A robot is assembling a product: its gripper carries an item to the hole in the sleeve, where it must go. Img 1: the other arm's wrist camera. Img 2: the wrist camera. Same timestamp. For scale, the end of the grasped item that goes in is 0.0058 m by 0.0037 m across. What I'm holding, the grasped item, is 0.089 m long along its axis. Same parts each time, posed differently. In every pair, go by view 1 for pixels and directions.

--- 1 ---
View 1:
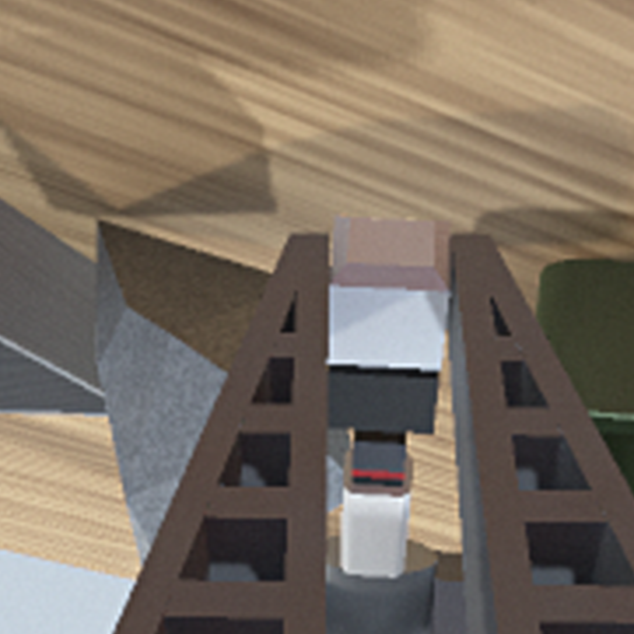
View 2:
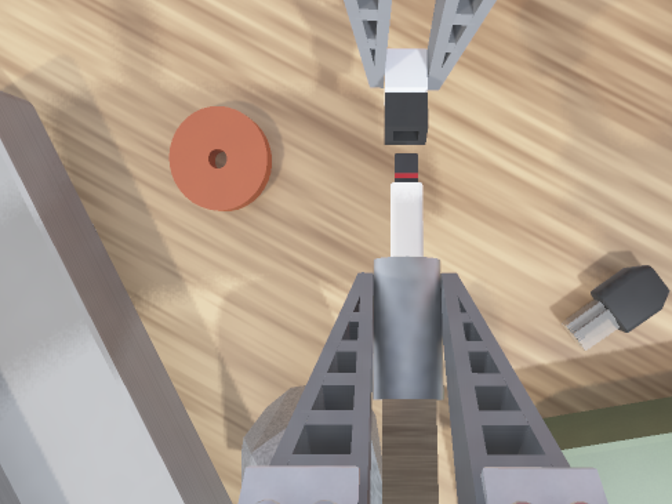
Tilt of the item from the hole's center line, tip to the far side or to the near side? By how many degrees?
0°
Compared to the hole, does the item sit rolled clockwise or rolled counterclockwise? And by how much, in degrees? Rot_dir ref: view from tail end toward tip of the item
0°
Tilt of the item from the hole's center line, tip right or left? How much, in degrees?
0°
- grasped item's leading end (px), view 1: (380, 429)
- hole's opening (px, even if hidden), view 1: (382, 397)

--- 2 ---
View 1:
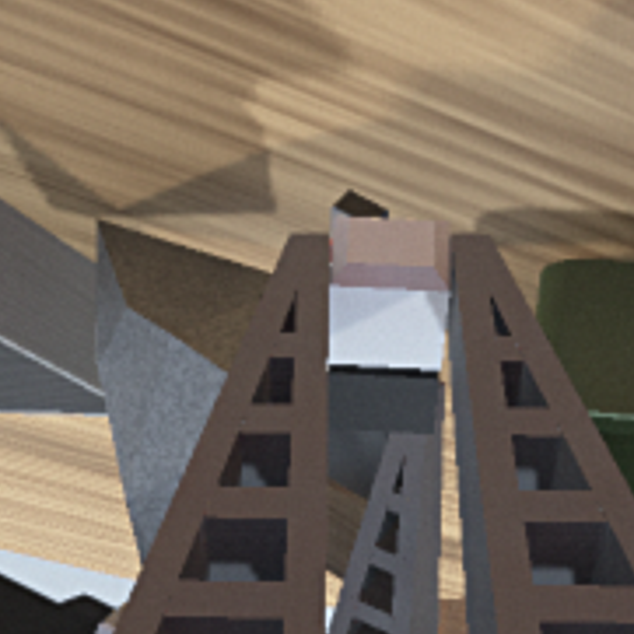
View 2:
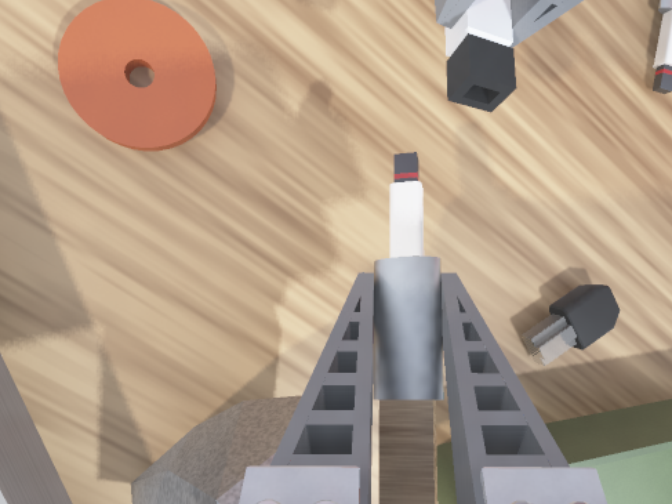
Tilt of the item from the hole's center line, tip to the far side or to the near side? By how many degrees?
near side, 1°
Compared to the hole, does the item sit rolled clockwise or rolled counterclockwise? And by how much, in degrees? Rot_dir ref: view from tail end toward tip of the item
counterclockwise, 33°
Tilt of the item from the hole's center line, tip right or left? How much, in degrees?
0°
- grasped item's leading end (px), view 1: (359, 207)
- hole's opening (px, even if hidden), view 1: (382, 397)

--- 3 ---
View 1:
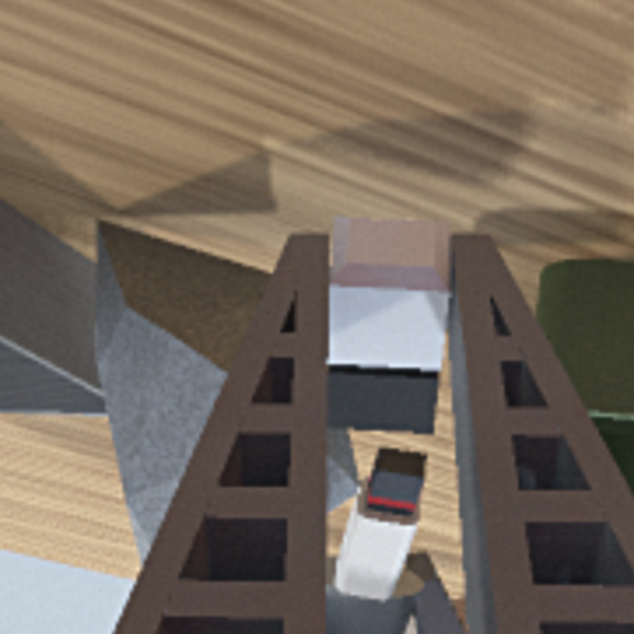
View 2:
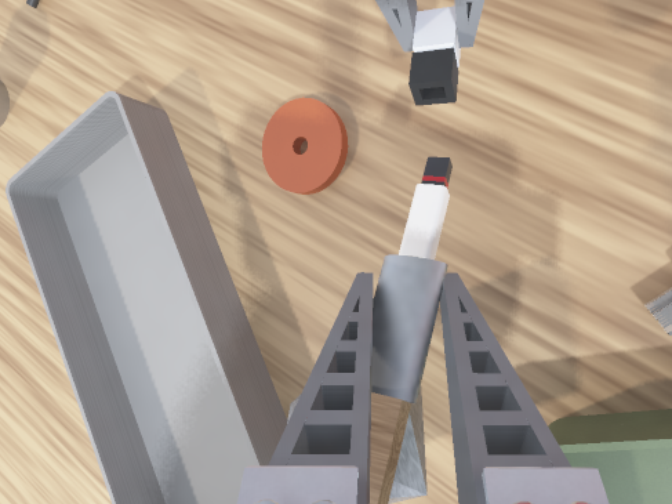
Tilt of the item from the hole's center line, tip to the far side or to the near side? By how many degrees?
far side, 2°
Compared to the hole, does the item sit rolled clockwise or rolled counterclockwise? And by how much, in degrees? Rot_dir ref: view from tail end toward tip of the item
counterclockwise, 2°
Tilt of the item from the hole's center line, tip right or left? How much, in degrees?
right, 8°
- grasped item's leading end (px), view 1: (402, 461)
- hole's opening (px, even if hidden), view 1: (382, 397)

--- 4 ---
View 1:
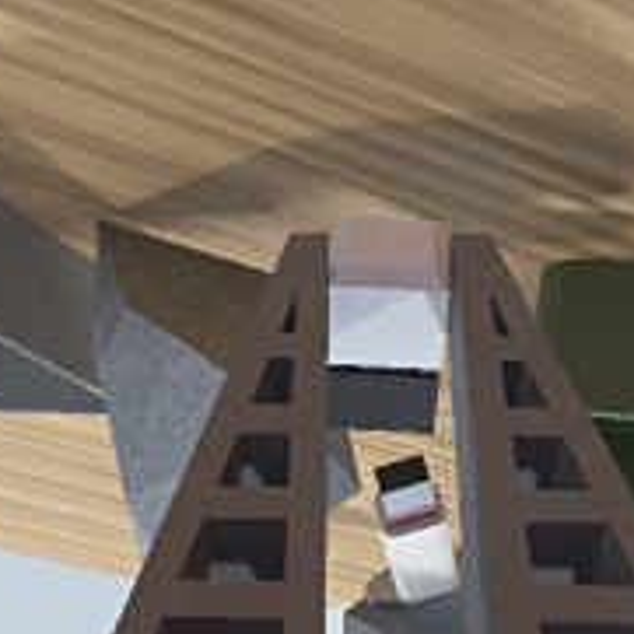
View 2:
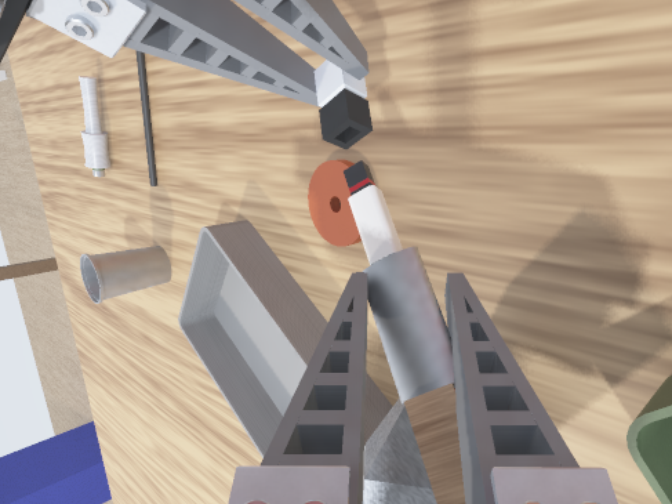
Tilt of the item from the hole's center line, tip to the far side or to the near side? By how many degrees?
near side, 5°
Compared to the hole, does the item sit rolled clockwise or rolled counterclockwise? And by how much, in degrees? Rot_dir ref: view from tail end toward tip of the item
clockwise, 18°
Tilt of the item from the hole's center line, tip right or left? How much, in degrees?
left, 8°
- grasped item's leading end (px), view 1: (401, 473)
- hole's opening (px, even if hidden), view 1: (382, 397)

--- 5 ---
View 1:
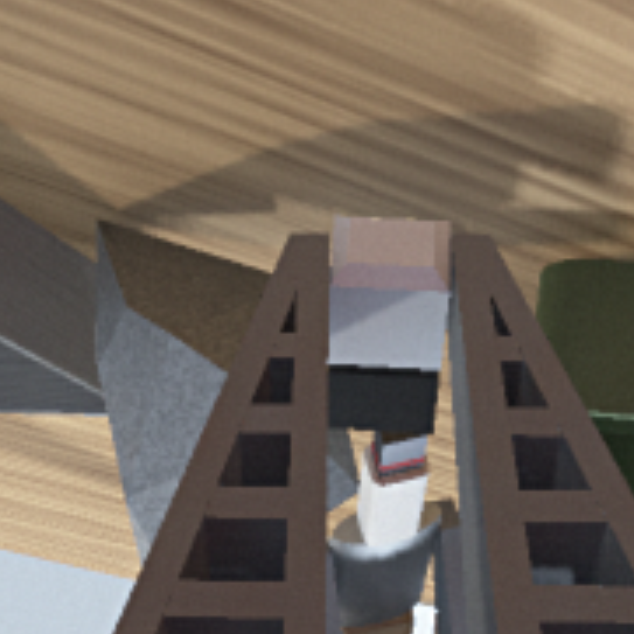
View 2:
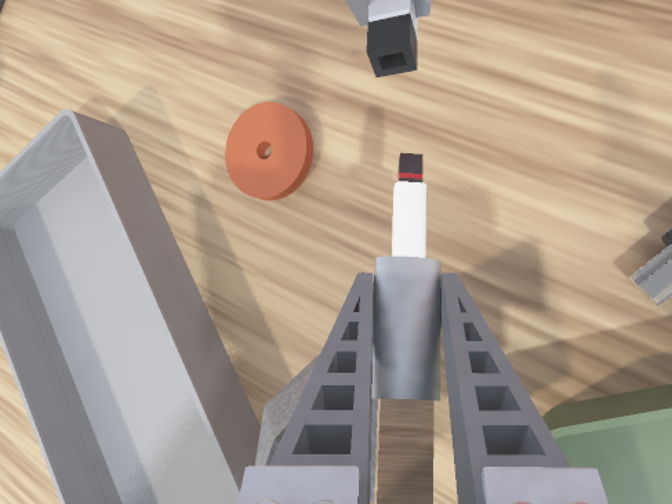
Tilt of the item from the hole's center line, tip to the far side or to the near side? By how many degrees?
near side, 6°
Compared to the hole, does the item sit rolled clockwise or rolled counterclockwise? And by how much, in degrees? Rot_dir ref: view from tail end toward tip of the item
clockwise, 19°
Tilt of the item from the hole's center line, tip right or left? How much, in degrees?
right, 2°
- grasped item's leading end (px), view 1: (401, 428)
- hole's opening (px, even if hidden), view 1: (382, 397)

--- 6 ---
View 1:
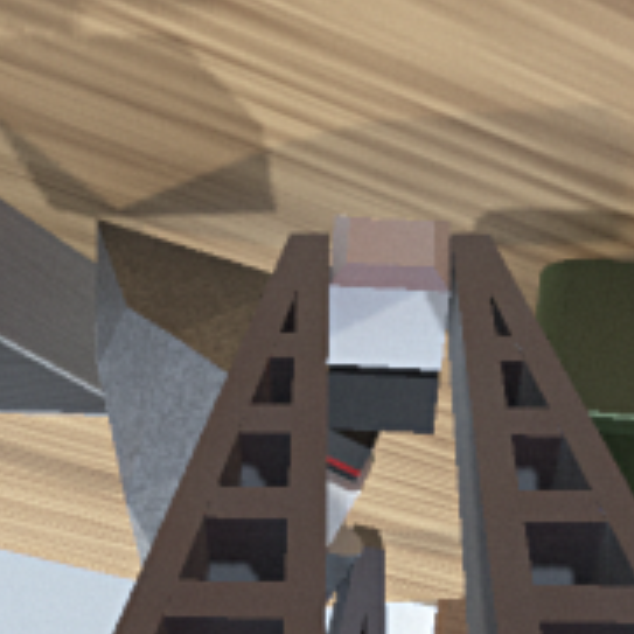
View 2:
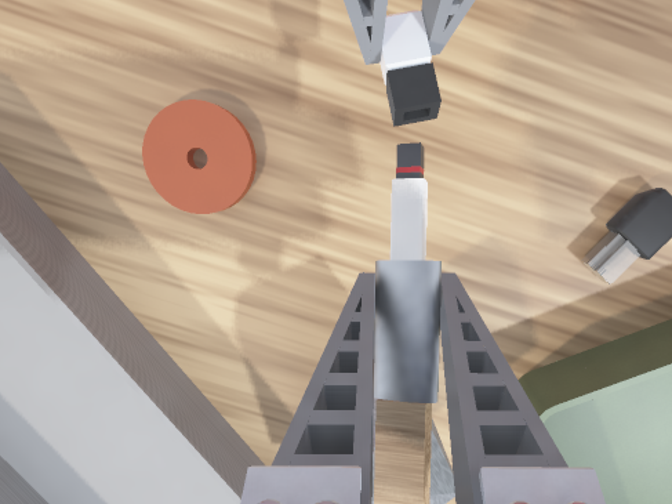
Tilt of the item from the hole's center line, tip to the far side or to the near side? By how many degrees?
near side, 7°
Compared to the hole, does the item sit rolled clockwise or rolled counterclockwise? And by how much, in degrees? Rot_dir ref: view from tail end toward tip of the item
counterclockwise, 18°
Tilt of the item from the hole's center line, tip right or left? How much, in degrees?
right, 13°
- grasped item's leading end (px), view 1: (354, 426)
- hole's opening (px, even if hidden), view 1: (382, 397)
